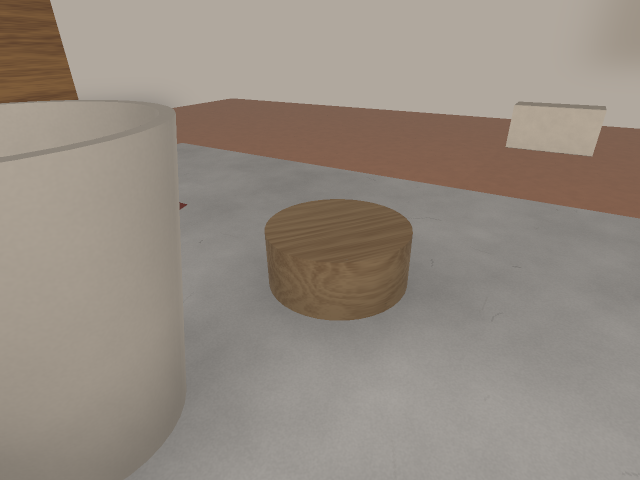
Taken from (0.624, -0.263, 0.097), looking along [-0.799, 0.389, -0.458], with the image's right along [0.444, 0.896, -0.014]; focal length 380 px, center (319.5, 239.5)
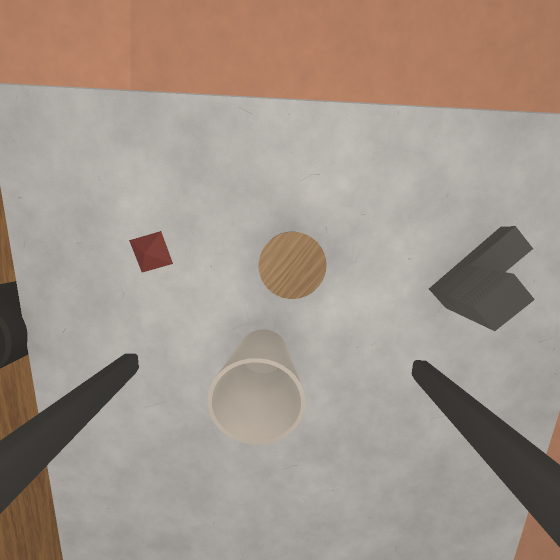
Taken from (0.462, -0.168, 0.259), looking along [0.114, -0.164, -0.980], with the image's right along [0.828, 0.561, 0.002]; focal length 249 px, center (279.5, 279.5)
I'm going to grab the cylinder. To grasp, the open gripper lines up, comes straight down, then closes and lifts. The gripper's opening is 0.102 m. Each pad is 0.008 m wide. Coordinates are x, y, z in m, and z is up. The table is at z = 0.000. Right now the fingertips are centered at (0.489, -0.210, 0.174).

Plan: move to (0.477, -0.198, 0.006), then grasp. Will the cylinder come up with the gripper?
Yes.
